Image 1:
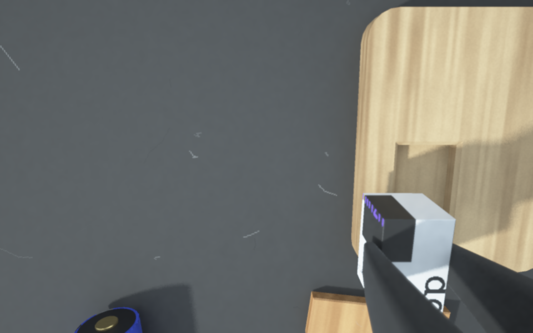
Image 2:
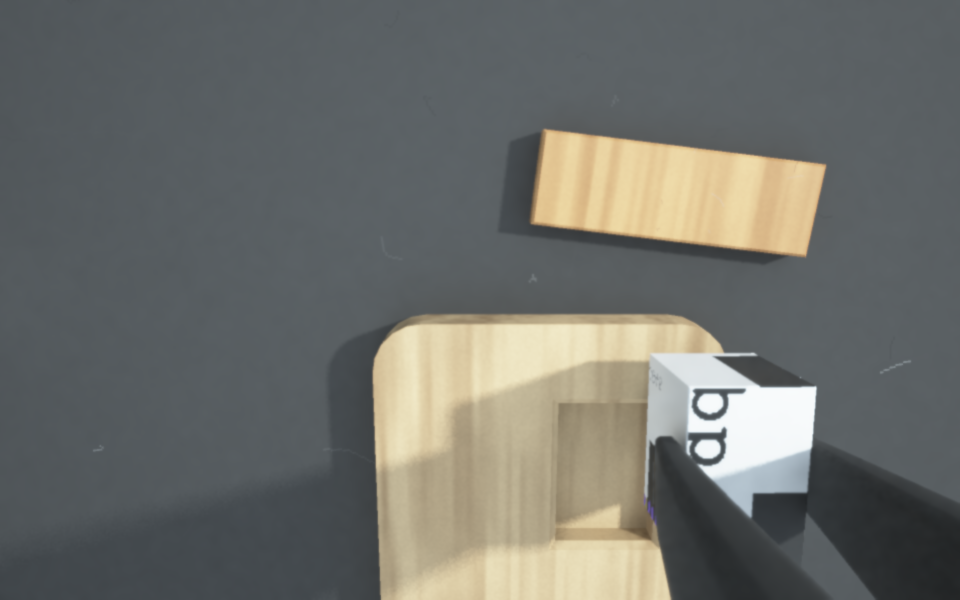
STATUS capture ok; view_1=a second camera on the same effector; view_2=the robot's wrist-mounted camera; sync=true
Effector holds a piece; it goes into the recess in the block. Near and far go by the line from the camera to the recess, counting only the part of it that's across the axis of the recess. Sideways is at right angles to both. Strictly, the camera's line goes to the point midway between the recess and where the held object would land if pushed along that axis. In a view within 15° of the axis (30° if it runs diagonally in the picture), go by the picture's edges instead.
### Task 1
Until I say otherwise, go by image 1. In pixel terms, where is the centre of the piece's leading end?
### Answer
(388, 234)

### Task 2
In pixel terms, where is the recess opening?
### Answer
(424, 188)

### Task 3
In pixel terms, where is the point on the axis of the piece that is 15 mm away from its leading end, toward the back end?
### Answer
(402, 253)

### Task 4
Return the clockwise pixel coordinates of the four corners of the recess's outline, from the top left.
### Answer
(399, 145), (458, 145), (449, 229), (392, 229)

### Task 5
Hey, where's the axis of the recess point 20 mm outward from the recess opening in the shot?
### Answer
(450, 203)

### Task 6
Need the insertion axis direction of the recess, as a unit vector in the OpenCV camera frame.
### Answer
[0.00, -0.20, 0.98]

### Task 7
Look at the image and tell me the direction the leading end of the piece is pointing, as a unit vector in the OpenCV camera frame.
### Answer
[0.01, -0.25, 0.97]

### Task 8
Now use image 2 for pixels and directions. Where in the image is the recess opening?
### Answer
(607, 476)

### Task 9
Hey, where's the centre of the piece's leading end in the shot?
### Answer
(697, 429)

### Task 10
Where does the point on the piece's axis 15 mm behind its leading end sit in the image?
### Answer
(725, 457)

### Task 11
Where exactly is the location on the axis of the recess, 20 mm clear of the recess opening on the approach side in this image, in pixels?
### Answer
(626, 523)

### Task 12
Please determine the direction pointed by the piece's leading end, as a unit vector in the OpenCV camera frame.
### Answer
[-0.01, -0.14, 0.99]

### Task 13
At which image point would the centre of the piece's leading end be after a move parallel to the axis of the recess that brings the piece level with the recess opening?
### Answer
(683, 413)

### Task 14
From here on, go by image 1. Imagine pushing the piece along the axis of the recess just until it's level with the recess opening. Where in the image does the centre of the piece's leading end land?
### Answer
(380, 225)

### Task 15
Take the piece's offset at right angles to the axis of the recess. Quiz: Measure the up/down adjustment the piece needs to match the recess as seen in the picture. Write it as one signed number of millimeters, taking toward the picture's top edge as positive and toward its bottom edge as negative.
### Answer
+15.6 mm

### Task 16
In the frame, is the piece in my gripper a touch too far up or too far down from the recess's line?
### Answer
down

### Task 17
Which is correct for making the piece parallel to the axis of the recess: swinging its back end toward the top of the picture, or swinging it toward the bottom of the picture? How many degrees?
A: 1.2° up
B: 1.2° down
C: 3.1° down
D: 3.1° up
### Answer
D

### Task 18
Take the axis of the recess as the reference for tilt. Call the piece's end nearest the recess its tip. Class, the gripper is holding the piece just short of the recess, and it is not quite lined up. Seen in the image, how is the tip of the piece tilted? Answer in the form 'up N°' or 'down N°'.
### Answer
up 3.1°

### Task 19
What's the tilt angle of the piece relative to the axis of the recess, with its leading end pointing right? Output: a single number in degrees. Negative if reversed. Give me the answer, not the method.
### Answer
0.5

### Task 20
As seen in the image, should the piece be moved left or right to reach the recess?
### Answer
Right

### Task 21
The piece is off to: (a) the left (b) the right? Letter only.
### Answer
a
